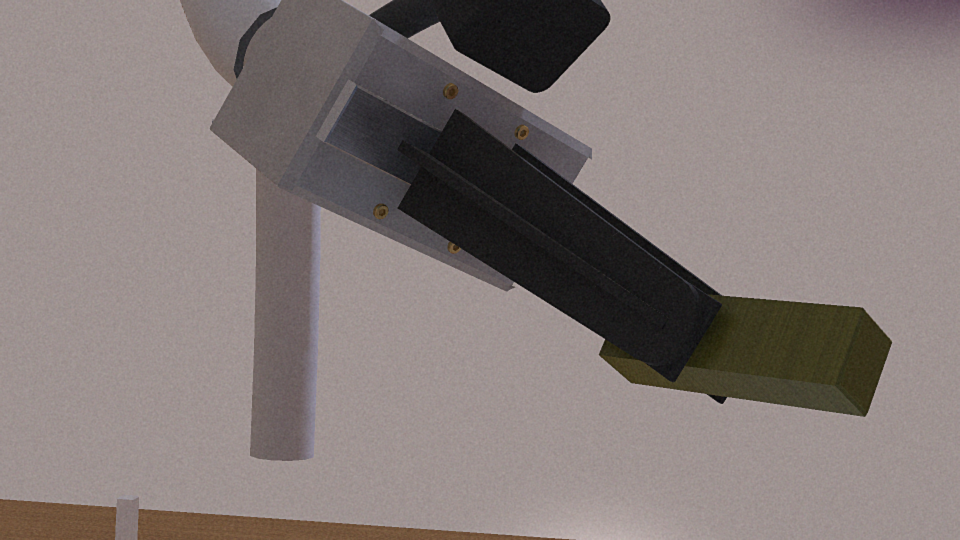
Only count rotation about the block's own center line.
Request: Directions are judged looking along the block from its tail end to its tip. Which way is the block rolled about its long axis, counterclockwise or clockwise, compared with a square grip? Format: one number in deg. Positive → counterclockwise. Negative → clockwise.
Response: 12
